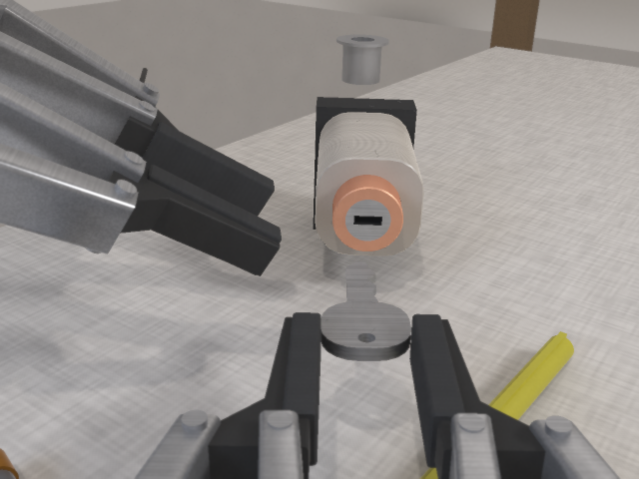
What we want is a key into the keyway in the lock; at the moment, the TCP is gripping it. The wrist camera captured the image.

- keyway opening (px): [368, 220]
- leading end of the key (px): [361, 266]
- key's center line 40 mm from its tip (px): [366, 345]
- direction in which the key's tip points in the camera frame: [0.02, -0.41, 0.91]
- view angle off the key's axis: 27°
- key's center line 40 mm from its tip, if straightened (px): [366, 349]
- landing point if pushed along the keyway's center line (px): [358, 219]
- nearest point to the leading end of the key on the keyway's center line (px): [372, 266]
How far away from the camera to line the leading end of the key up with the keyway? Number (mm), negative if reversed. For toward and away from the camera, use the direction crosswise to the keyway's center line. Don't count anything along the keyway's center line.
0.6
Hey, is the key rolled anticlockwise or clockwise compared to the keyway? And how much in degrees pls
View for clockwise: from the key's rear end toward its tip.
anticlockwise, 1°
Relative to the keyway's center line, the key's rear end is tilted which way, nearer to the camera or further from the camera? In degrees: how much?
nearer, 1°
